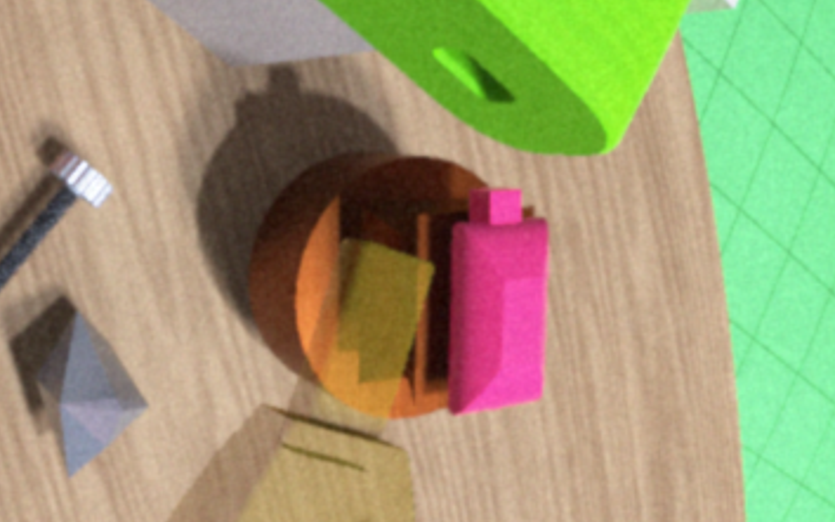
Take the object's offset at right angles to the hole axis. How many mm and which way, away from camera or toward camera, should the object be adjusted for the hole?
5 mm away from the camera.
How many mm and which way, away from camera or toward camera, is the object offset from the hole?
5 mm toward the camera.
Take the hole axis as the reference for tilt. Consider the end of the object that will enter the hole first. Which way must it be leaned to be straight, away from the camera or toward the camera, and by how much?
Away from the camera, 3°
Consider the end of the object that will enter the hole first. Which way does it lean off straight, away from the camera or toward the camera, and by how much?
Toward the camera, 3°
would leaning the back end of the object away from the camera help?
no
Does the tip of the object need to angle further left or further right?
Further right
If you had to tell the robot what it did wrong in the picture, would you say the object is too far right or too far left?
I'd say it's too far right.
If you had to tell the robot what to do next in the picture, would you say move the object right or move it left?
I'd say move it left.
